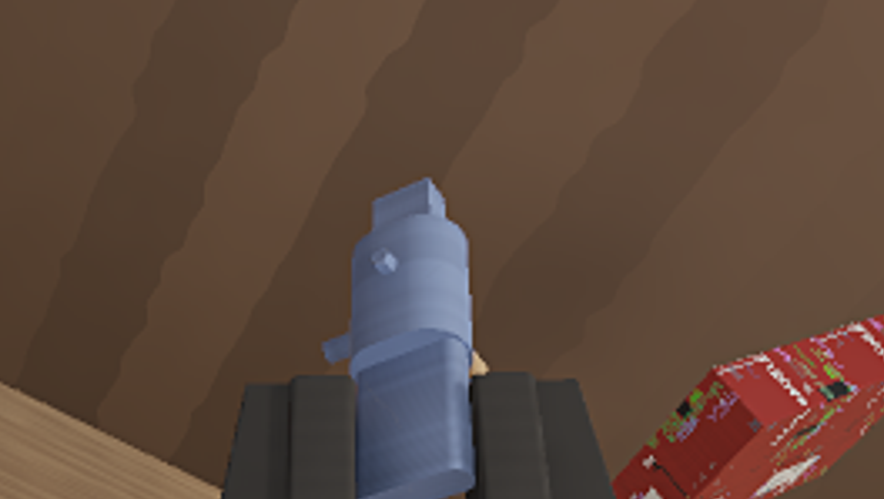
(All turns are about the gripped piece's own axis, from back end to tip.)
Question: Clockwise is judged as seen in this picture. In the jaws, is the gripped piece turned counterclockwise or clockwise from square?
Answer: Counterclockwise
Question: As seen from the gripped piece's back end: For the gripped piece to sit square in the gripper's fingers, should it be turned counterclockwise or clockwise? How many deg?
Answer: Clockwise, 31°
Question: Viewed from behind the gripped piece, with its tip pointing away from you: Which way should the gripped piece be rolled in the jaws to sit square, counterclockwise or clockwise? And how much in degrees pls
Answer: Clockwise, 31°
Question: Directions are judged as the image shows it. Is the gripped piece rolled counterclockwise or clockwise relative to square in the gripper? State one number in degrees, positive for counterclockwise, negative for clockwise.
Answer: 31
